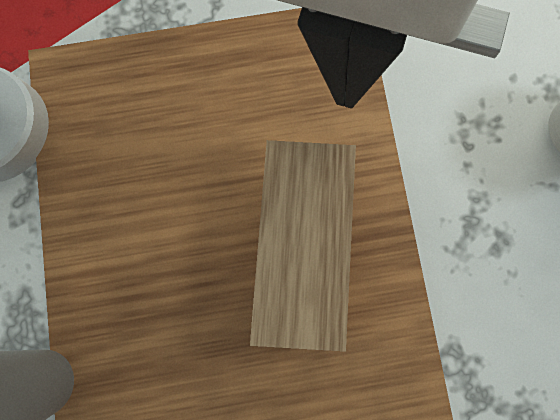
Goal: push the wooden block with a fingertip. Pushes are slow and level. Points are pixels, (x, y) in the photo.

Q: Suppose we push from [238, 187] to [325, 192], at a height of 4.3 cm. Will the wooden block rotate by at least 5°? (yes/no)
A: yes
